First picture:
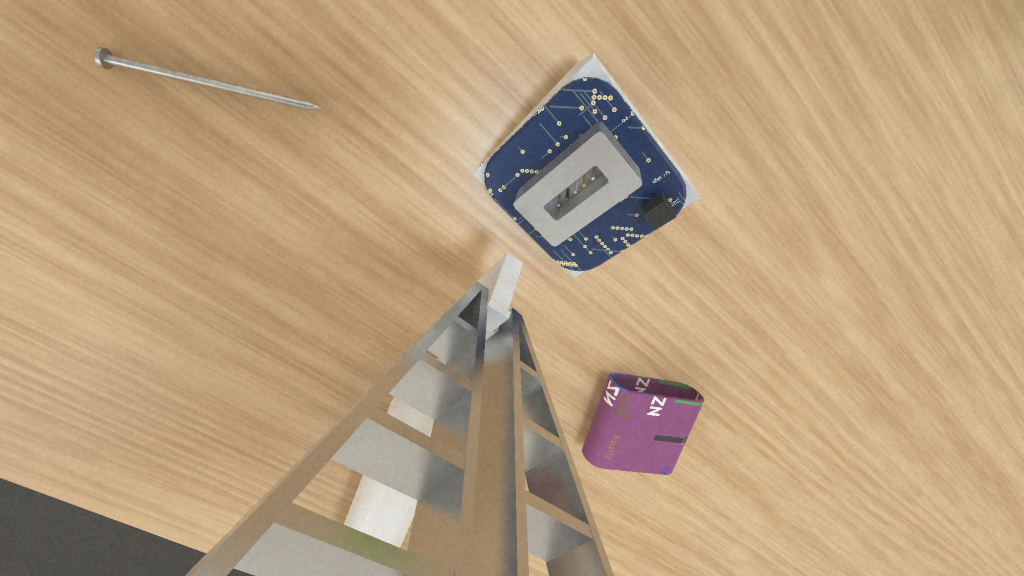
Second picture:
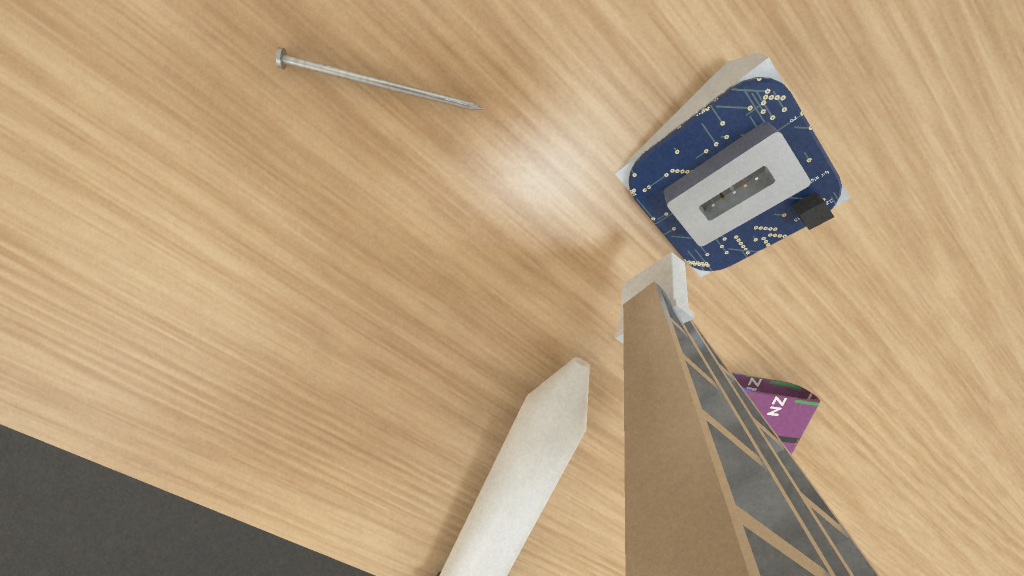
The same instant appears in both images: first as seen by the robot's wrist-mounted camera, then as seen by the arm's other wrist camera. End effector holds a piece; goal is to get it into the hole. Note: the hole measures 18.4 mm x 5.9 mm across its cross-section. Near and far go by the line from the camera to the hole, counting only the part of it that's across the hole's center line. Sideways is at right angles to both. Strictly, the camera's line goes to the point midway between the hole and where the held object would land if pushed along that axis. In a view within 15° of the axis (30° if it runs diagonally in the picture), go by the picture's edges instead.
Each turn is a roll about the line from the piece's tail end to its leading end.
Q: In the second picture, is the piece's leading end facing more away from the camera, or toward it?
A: Away

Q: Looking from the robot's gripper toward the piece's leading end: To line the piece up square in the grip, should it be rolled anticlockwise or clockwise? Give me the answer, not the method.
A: Clockwise

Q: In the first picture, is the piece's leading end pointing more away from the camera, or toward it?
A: Away
